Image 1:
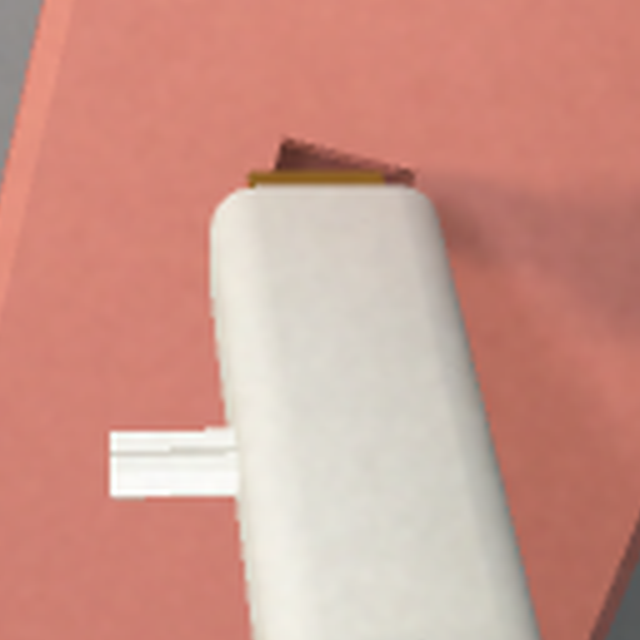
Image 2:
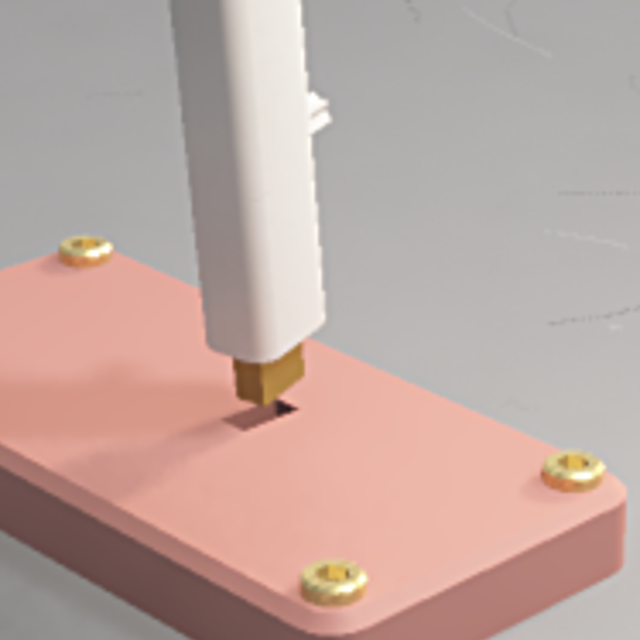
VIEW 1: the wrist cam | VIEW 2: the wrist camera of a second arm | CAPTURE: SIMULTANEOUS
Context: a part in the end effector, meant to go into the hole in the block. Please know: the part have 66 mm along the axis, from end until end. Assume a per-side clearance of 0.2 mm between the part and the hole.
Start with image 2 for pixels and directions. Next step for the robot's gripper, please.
Swing the part's back end 3 deg to the right and 5 deg away from the viewer, pivoting on its tip. Turn it 14 deg clockwise, as seen from its back end. Move the part 1.3 mm to the left and 1.0 mm toward the viewer. Then guide it straight in.
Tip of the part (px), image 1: (313, 199)
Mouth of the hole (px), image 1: (340, 184)
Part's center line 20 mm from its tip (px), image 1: (346, 378)
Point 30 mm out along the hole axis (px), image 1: (338, 463)
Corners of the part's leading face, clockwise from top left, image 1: (247, 170), (381, 169), (378, 227), (246, 229)
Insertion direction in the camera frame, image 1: [-0.02, -0.66, 0.75]
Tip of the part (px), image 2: (271, 388)
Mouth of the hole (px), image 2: (260, 414)
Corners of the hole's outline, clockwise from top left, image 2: (220, 419), (275, 397), (300, 409), (244, 431)
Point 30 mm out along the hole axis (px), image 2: (251, 156)
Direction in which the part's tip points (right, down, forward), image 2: [0.02, 0.83, 0.56]
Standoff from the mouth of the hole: 2.7 mm
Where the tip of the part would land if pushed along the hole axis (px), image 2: (271, 410)
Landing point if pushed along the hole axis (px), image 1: (314, 177)

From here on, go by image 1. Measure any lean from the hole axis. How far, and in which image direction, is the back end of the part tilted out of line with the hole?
6° to the right

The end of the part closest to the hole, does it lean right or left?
It leans left.
